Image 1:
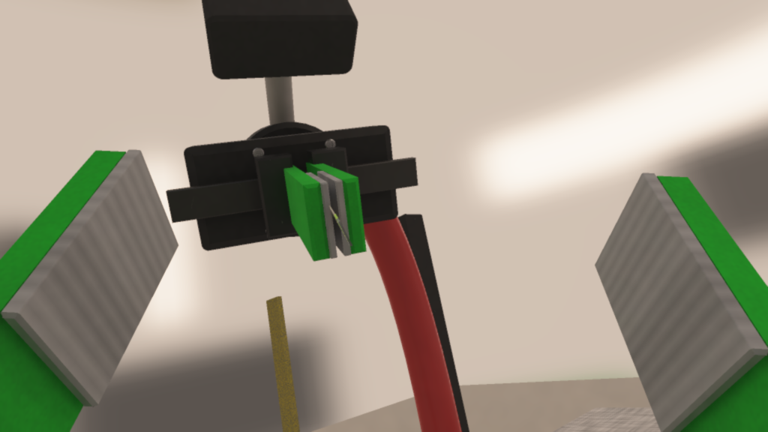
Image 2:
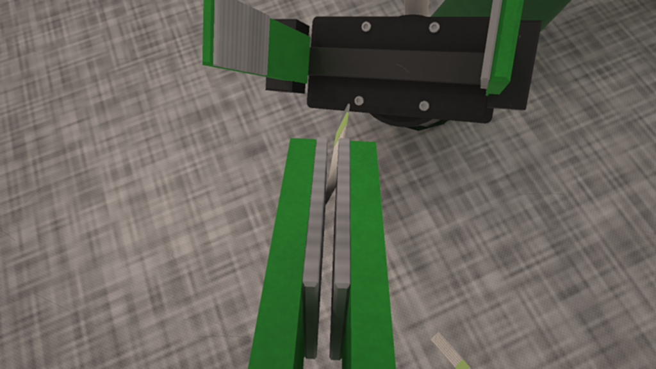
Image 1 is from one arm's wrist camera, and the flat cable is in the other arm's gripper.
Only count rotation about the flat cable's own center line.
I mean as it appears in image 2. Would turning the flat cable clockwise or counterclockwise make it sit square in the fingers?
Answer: Counterclockwise
